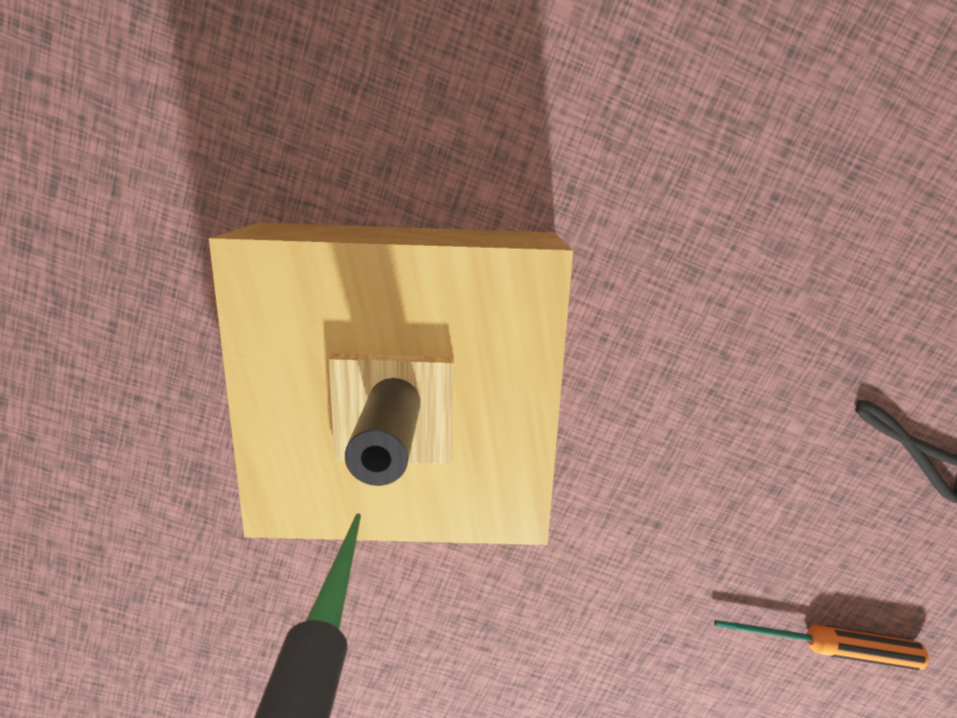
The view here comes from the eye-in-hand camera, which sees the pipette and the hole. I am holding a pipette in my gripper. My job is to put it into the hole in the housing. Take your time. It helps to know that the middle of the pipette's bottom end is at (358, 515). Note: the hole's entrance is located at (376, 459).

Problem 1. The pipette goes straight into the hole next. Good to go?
Yes. It's lined up and straight, so slide it straight in.
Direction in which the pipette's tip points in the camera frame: [0.00, -0.33, 0.94]
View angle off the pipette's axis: 36°
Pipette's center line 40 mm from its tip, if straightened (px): (313, 654)
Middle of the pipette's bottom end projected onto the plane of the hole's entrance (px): (376, 458)
